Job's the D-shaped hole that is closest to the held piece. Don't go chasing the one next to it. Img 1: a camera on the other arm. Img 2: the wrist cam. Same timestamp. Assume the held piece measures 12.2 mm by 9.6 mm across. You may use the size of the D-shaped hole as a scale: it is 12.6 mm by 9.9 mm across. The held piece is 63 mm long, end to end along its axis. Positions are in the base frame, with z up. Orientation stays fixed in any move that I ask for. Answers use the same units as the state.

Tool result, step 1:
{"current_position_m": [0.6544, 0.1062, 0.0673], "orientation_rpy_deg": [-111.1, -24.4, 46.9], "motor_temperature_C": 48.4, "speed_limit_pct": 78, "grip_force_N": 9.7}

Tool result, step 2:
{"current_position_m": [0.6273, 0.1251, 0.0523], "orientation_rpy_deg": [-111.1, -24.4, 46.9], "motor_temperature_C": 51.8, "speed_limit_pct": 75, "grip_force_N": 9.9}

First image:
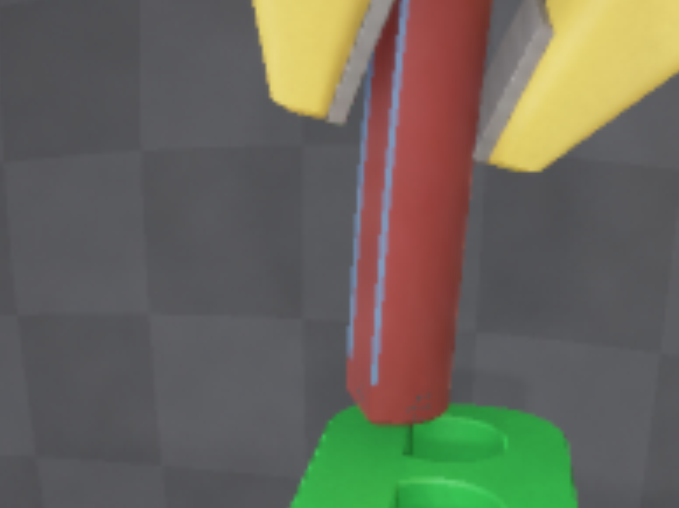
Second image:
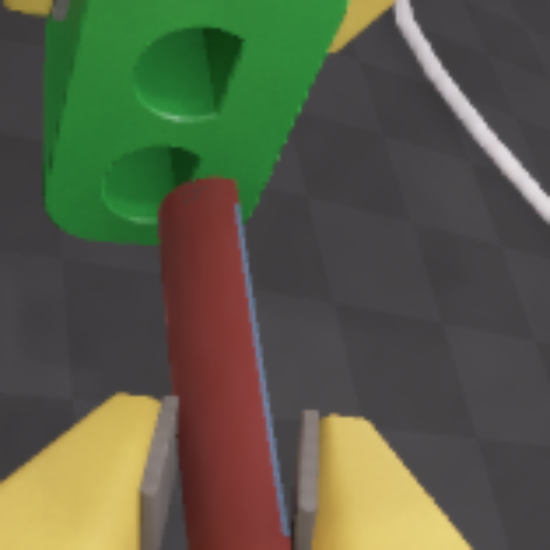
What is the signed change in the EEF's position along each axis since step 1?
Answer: [-0.0271, 0.0189, -0.0150]
